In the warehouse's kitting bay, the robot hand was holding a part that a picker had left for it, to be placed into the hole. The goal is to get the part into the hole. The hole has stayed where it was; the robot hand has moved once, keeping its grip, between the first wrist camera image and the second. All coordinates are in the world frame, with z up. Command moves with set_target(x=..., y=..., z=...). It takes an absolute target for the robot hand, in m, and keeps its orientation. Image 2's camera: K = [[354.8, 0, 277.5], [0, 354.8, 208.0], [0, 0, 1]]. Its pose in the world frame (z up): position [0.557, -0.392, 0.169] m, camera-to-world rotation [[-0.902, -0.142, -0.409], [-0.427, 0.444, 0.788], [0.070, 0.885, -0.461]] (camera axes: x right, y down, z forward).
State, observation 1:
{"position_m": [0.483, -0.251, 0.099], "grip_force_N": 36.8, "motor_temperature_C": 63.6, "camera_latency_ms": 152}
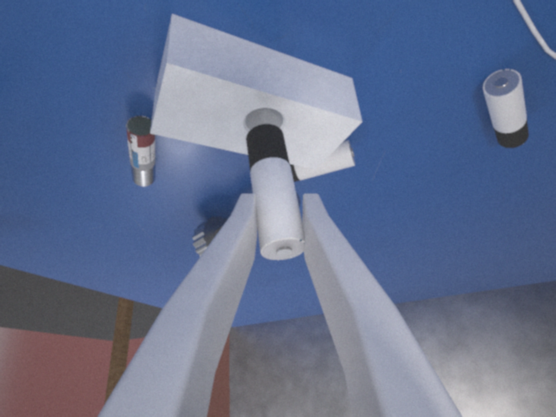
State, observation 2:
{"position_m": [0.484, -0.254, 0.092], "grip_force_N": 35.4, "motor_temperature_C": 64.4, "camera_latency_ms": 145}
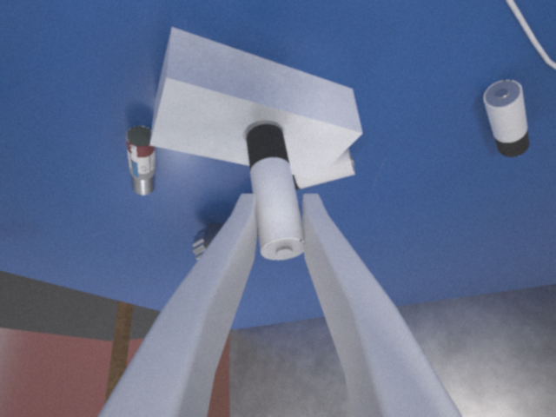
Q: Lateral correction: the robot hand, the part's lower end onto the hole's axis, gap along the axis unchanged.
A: set_target(x=0.481, y=-0.248, z=0.092)
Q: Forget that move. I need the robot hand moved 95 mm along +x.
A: set_target(x=0.579, y=-0.254, z=0.092)
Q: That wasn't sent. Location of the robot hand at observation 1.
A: [0.483, -0.251, 0.099]
